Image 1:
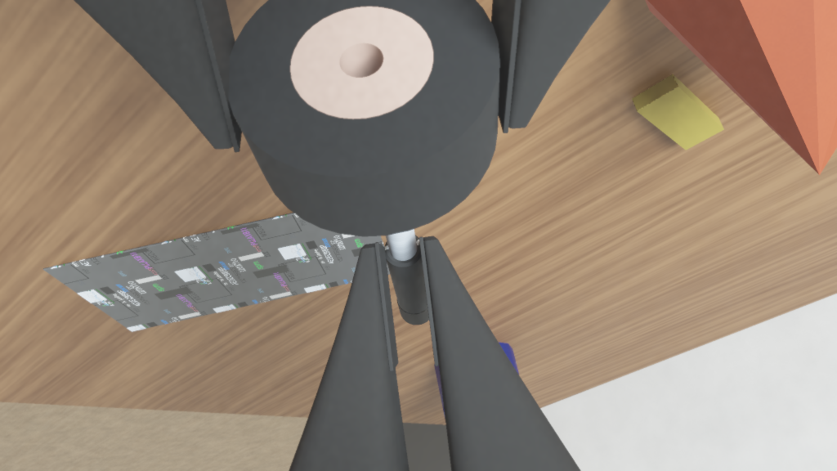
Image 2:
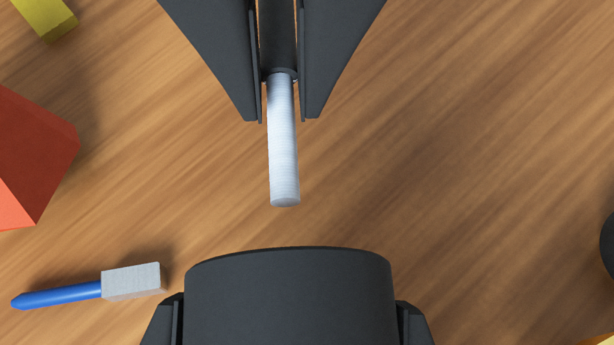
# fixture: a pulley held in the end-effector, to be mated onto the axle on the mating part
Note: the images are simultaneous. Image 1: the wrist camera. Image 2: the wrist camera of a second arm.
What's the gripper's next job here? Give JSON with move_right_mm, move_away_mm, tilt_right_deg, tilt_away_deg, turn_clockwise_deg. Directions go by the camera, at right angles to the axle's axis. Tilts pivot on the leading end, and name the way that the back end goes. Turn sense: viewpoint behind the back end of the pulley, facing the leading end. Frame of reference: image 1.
{"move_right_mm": -0.1, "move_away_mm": 0.0, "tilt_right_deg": 0, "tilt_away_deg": 0, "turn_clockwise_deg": 0}
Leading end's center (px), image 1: (377, 132)
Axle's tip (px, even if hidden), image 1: (387, 177)
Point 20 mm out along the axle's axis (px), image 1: (371, 109)
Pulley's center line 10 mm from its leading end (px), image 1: (369, 94)
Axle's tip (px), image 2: (285, 202)
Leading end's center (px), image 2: (288, 269)
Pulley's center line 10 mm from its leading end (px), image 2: (290, 323)
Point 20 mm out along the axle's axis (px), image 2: (290, 303)
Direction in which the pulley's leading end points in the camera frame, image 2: [-0.06, -0.93, 0.37]
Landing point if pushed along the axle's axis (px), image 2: (285, 202)
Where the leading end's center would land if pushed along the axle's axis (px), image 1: (387, 177)
